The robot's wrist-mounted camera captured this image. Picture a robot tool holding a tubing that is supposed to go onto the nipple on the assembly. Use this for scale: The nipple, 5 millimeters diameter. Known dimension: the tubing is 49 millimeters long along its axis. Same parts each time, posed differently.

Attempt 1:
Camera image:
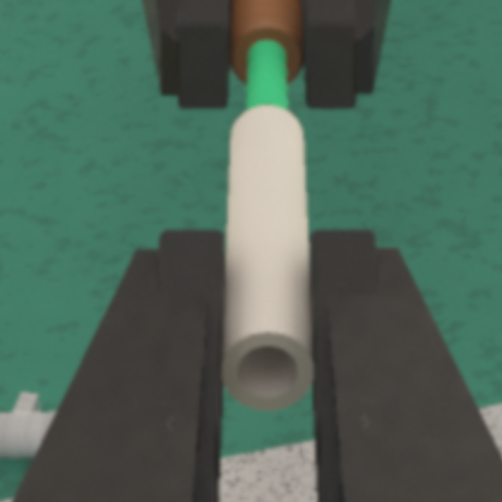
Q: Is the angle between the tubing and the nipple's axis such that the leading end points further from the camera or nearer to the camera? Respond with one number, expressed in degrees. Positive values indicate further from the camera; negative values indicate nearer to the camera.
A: 0
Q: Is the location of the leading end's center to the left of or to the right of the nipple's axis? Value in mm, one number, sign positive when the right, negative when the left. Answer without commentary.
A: 0.0
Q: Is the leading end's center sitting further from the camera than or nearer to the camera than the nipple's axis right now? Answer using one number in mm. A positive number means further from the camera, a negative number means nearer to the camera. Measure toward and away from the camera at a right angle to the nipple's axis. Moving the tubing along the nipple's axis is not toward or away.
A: 0.0
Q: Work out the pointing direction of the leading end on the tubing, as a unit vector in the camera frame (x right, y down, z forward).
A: [-0.01, -0.38, 0.92]

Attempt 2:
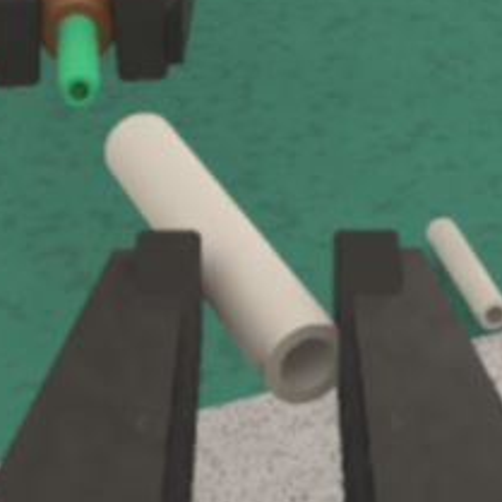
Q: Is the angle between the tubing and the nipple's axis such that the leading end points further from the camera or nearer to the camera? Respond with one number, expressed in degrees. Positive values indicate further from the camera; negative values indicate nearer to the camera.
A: -1
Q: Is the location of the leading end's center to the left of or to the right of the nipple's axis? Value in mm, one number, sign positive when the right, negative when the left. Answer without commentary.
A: 6.5
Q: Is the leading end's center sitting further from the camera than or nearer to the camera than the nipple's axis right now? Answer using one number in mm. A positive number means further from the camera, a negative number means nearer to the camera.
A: 2.7
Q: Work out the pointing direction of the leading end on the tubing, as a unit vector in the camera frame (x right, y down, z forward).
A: [-0.38, -0.35, 0.85]

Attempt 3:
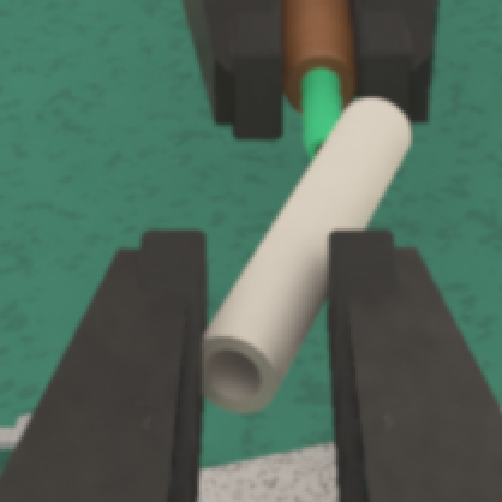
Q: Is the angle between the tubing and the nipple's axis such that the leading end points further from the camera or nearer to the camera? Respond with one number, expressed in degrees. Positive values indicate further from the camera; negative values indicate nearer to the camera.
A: 0
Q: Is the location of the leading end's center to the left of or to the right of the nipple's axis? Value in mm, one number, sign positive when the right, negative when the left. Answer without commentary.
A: 6.1
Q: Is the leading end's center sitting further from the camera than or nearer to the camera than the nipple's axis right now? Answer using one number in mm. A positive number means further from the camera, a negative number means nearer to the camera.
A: -4.3
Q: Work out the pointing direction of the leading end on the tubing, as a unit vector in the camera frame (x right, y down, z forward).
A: [0.32, -0.41, 0.86]

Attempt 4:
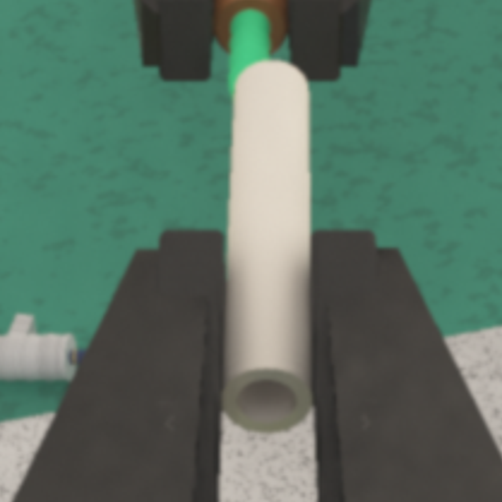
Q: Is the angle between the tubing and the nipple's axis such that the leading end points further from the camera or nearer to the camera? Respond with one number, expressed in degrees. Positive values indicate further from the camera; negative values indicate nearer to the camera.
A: -7
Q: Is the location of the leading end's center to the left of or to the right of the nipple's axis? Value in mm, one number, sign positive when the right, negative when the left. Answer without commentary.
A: 2.6
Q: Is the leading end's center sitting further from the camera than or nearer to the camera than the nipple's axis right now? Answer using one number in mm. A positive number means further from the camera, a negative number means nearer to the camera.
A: -2.8
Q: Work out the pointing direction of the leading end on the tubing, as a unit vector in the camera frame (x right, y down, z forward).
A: [0.01, -0.56, 0.83]
